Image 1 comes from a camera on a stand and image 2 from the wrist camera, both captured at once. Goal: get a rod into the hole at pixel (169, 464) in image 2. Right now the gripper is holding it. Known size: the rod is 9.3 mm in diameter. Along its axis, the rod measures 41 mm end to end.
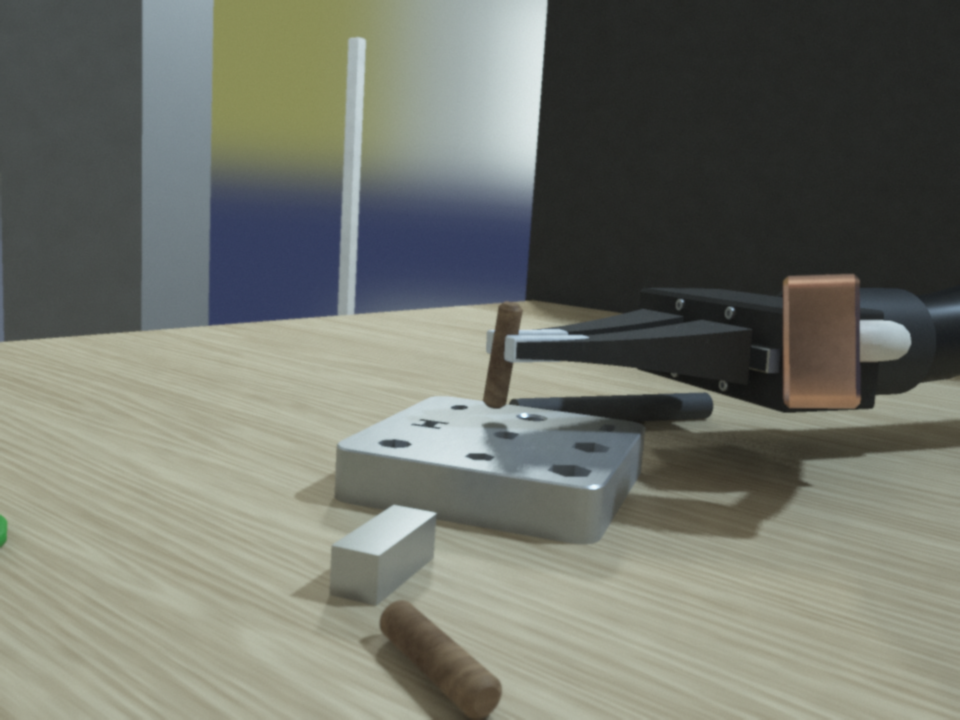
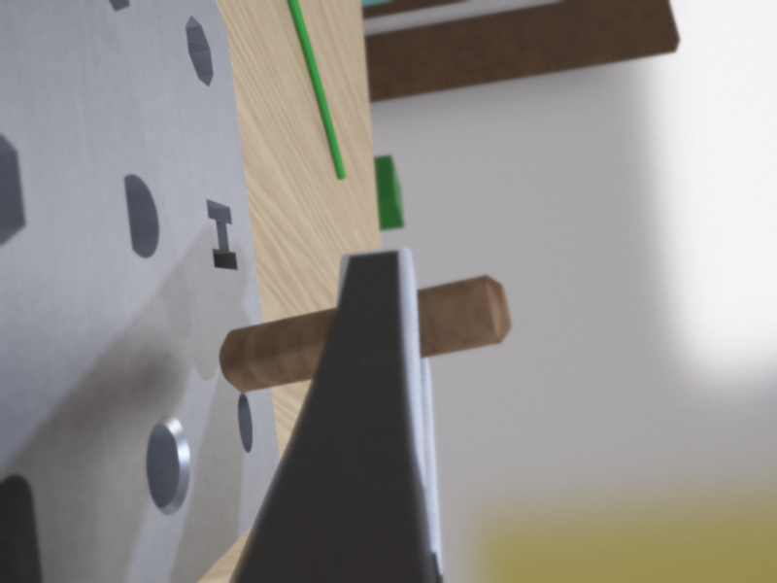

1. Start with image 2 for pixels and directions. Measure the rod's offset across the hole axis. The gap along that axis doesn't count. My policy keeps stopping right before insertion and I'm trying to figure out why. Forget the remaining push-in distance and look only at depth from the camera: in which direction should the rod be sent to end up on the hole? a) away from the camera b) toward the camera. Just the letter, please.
b
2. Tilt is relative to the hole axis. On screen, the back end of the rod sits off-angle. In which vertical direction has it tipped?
Up
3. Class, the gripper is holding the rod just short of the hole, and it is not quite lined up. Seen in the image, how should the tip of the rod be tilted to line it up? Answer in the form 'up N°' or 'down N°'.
up 4°
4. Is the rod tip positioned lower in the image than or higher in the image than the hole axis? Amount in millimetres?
higher, 12.8 mm
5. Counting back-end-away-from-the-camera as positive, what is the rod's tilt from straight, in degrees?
-8 degrees
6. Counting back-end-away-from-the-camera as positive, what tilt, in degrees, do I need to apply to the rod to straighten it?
8 degrees
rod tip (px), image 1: [493, 406]
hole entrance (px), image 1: [531, 417]
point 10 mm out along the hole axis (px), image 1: [533, 392]
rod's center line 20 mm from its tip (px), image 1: [502, 357]
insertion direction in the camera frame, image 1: [-0.07, 0.98, 0.17]
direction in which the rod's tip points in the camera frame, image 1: [-0.16, 0.95, 0.28]
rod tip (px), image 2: [229, 362]
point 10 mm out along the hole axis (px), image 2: [243, 456]
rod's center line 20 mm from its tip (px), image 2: [357, 336]
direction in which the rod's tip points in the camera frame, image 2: [-0.95, 0.21, 0.24]
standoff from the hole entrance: 5.1 mm
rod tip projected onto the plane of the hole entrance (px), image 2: [196, 366]
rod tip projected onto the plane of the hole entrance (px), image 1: [492, 419]
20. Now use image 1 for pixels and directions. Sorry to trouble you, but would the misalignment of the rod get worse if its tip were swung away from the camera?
Yes
